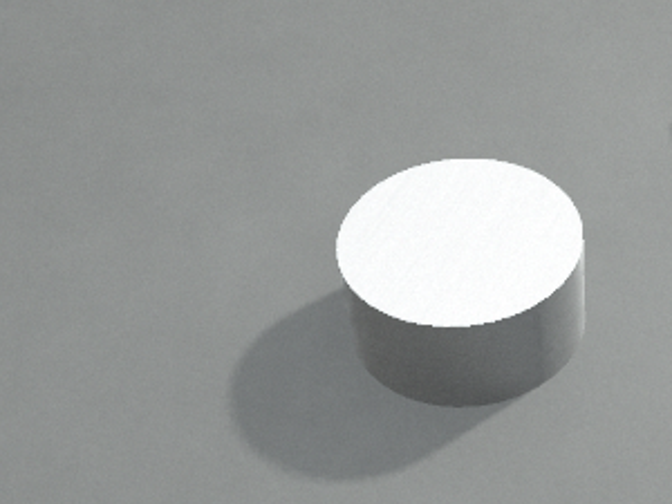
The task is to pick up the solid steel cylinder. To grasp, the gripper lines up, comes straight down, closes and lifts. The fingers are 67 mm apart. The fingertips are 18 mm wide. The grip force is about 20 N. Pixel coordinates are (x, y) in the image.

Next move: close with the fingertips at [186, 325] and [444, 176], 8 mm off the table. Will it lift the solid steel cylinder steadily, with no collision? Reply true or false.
false
